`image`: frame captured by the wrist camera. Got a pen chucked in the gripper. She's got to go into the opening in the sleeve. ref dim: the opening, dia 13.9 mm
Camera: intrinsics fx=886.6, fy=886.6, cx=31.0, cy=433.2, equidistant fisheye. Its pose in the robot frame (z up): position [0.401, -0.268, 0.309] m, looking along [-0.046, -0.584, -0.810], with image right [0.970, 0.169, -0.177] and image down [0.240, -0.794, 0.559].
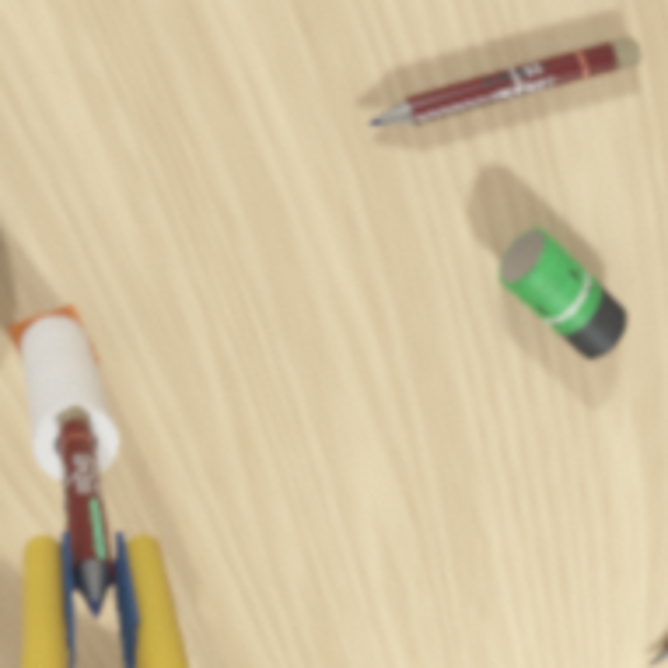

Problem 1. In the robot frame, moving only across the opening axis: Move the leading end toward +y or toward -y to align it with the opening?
-y

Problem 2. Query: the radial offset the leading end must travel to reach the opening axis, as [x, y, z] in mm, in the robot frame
[2.5, -8.9, 0.8]

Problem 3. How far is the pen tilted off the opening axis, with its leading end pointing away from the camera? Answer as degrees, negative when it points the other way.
5

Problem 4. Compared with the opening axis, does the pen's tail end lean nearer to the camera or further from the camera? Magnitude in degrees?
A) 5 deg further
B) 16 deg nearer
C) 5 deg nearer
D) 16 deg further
C

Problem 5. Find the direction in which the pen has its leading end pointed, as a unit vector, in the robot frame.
[-0.14, -0.22, -0.97]

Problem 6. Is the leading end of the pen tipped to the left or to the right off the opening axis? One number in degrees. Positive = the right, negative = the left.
2

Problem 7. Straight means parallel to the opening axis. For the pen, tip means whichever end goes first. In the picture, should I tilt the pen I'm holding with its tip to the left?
Yes

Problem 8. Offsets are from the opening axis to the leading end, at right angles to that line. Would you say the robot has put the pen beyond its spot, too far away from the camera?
No

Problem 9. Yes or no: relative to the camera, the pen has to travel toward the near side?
No
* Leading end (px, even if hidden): (74, 420)
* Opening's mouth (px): (75, 445)
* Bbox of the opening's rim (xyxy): [54, 426, 97, 464]
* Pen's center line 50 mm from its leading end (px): (82, 494)
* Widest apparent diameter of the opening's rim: 44 px
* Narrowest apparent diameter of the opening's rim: 38 px
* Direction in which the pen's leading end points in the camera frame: [0.00, -0.40, 0.92]
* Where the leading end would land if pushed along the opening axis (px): (74, 419)
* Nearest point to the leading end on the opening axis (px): (76, 446)
